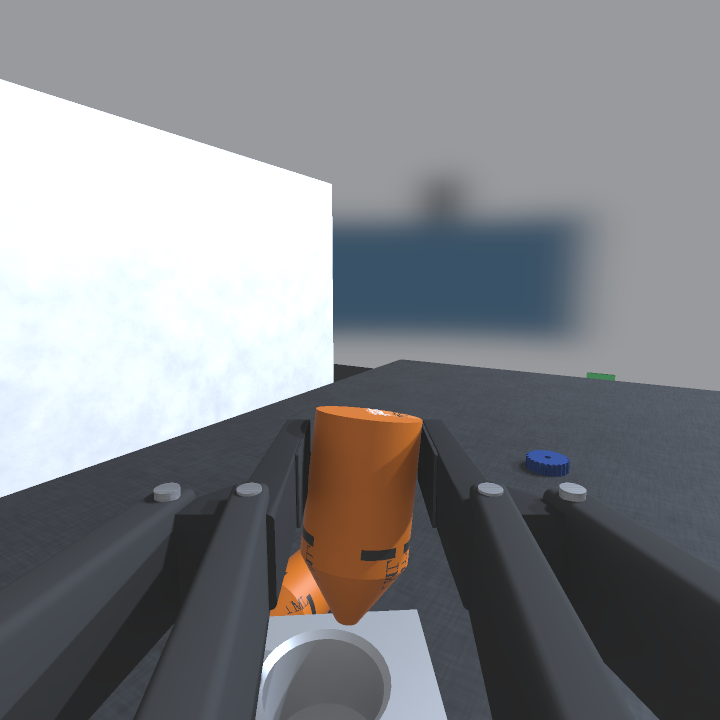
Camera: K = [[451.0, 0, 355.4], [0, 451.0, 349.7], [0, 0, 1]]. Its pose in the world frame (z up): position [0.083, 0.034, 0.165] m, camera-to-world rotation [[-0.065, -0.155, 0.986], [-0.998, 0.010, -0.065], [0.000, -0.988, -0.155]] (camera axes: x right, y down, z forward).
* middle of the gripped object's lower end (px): (346, 618)
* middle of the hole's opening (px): (323, 680)
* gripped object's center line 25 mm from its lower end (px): (356, 531)
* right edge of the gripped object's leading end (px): (358, 619)
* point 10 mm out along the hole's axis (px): (323, 649)
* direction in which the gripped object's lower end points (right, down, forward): [-0.11, 0.99, -0.03]
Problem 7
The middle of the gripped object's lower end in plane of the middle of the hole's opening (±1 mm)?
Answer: no
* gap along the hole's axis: 16 mm
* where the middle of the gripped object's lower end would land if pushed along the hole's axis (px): (347, 667)
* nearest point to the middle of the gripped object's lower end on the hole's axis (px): (322, 630)
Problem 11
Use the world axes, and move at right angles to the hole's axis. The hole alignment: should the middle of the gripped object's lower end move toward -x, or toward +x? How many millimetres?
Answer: 4 mm -x
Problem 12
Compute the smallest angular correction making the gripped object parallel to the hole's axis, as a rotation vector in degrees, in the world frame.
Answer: [-7, -10, 0]
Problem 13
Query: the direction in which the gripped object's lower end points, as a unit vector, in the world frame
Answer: [-0.18, 0.12, -0.98]
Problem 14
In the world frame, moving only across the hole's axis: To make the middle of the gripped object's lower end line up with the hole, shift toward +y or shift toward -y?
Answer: +y
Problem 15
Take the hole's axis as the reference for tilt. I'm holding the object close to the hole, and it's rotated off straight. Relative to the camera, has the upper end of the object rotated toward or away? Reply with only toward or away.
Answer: away
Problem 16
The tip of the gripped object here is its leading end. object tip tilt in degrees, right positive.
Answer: -7
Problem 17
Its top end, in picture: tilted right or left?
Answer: right
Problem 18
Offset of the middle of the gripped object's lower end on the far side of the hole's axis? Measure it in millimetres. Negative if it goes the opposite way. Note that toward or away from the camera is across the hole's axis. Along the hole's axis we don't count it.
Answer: 4
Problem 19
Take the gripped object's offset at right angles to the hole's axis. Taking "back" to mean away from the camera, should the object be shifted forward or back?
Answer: forward
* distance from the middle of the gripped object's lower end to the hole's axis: 8 mm
